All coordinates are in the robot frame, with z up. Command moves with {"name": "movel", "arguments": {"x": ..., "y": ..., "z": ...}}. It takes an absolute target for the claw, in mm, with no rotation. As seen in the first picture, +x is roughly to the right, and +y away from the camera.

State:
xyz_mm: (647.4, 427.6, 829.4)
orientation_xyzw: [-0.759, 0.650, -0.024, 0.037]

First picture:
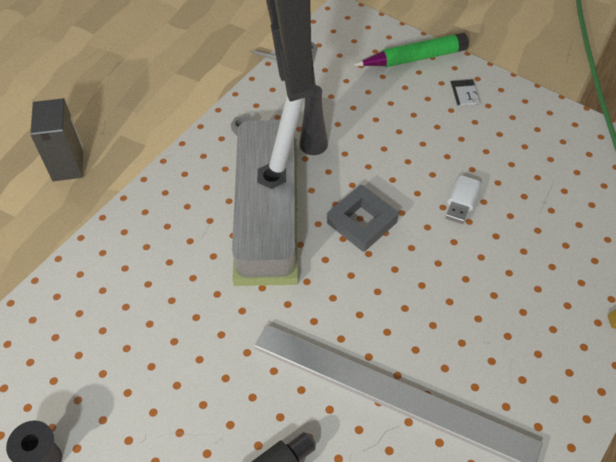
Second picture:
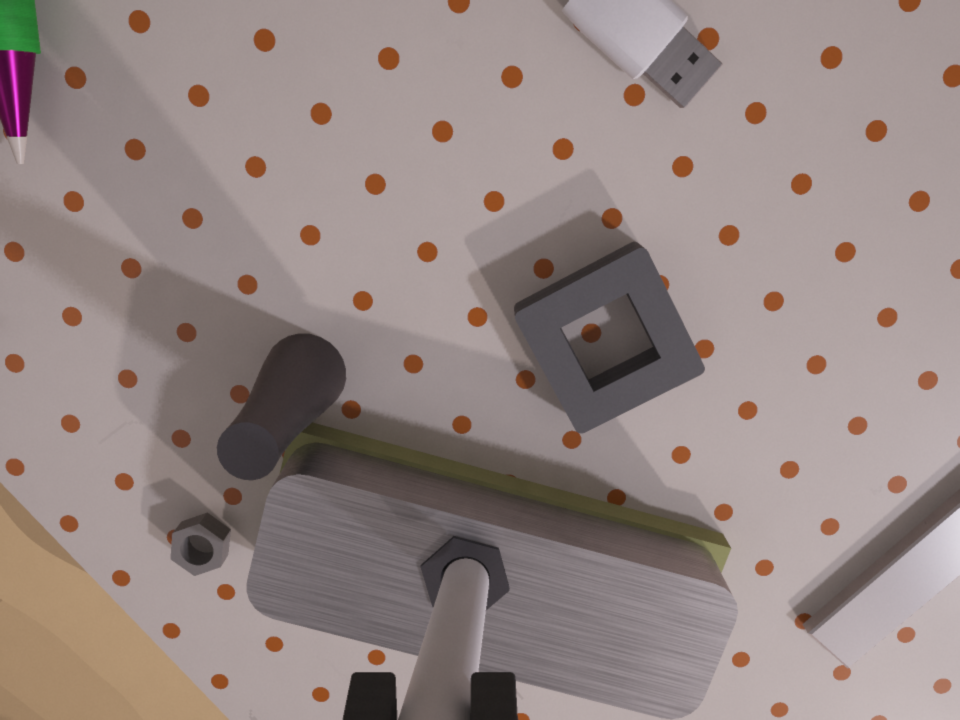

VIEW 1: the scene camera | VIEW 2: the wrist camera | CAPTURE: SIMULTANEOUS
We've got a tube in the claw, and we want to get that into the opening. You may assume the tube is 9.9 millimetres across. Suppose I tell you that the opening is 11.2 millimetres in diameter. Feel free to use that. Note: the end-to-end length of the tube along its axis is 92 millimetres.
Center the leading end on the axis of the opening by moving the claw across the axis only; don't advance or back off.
{"name": "movel", "arguments": {"x": 643.7, "y": 427.4, "z": 829.4}}
